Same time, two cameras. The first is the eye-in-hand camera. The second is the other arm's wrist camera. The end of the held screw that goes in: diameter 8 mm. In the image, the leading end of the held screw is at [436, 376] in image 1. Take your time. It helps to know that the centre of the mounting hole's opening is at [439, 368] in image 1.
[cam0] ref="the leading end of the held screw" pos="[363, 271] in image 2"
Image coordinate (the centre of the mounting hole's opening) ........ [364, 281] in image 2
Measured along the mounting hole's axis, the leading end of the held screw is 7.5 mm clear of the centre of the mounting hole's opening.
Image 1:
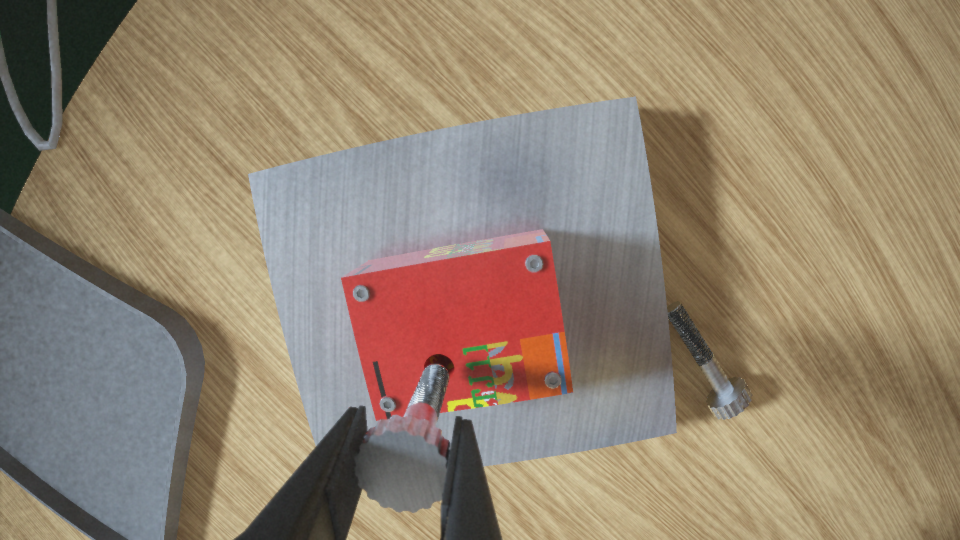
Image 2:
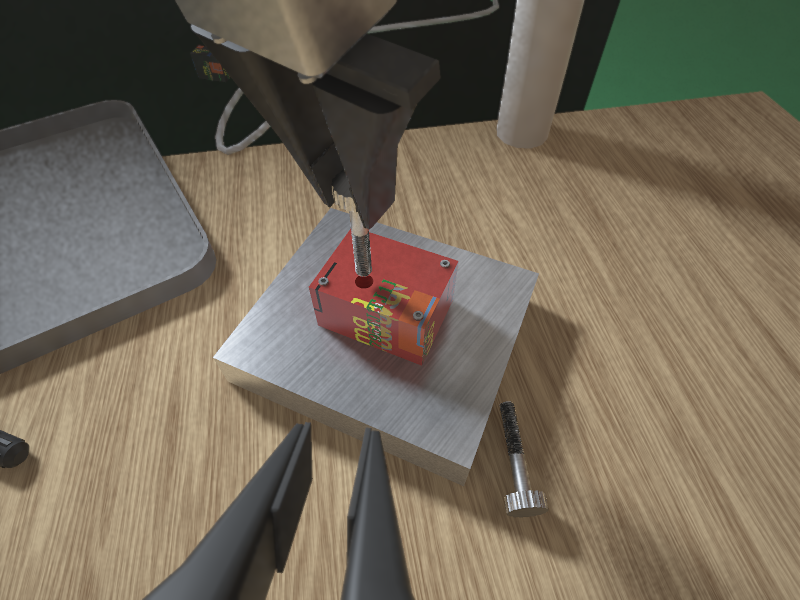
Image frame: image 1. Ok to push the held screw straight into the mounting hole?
Yes. It's lined up and straight, so slide it straight in.
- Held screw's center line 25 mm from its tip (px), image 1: [422, 412]
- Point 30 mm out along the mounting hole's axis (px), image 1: [424, 410]
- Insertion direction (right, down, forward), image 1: [0.05, -0.17, 0.98]
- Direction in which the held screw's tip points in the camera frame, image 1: [0.05, -0.17, 0.98]
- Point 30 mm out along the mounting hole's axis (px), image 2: [360, 238]
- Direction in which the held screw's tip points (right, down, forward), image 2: [0.00, 0.61, 0.80]
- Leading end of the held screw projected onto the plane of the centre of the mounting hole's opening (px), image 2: [364, 280]
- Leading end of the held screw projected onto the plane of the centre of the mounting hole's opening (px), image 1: [439, 367]
